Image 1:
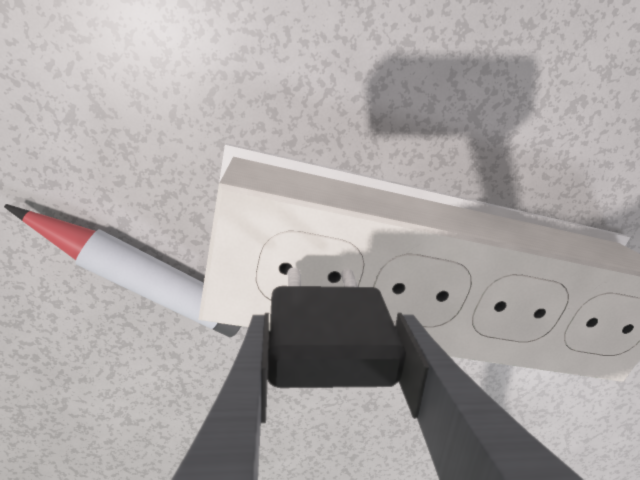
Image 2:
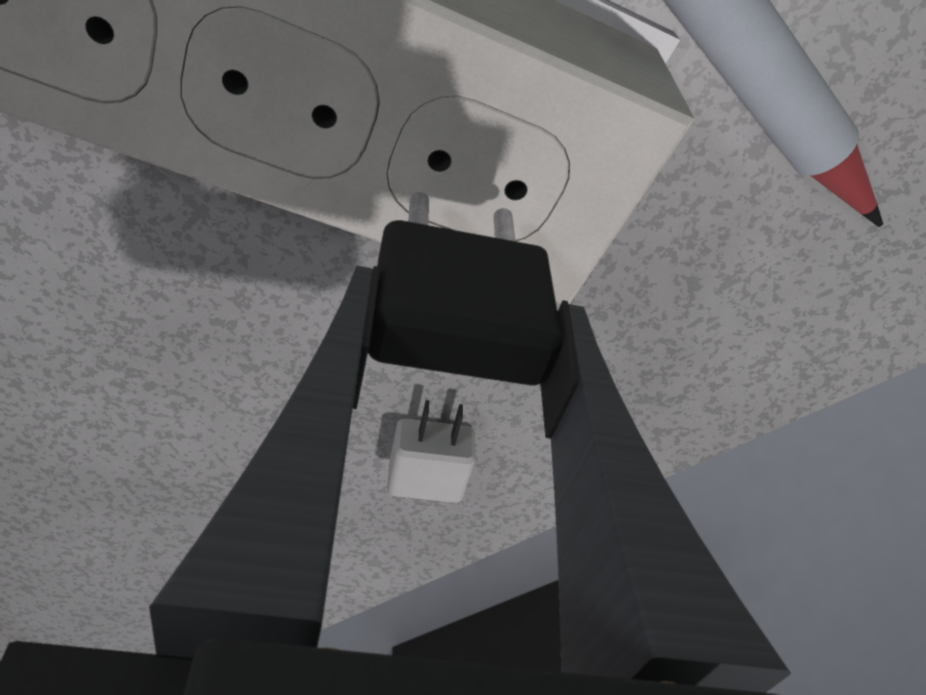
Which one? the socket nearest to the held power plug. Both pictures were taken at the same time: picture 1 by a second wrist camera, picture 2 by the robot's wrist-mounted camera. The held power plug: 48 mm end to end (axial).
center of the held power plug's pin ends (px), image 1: x=320, y=272
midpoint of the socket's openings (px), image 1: x=310, y=272
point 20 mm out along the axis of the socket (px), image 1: x=314, y=303
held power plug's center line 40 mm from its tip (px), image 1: x=333, y=349
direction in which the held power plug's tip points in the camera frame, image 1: [-0.08, -0.42, 0.91]
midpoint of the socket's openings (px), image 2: x=478, y=175
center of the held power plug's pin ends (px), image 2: x=461, y=207
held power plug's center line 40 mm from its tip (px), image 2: x=464, y=325
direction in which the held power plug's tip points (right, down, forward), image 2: [-0.01, -0.68, 0.73]
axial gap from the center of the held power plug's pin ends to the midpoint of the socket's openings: 0.007 m
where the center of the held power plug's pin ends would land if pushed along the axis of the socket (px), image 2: x=461, y=190
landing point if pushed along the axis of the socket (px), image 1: x=318, y=262
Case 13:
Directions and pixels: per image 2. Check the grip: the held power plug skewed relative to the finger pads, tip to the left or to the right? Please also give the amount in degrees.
left, 1 degree
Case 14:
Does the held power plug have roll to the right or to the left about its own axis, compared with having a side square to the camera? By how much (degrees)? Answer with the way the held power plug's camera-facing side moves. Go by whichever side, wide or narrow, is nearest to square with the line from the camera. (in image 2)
right, 14 degrees
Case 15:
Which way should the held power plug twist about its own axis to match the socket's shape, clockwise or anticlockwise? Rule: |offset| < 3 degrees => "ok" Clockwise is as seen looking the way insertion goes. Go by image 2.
clockwise
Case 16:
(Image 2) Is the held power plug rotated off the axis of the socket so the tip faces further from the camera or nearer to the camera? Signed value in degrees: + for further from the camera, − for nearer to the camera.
0
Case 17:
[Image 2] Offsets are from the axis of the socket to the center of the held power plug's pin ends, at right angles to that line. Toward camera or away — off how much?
4 mm away from the camera.
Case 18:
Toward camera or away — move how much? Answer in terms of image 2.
4 mm toward the camera.
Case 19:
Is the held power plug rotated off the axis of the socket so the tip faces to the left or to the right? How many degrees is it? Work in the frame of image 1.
0 degrees
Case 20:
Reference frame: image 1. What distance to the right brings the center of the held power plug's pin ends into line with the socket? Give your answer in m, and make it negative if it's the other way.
-0.004
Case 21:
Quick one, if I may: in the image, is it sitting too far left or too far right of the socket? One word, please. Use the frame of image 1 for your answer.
right
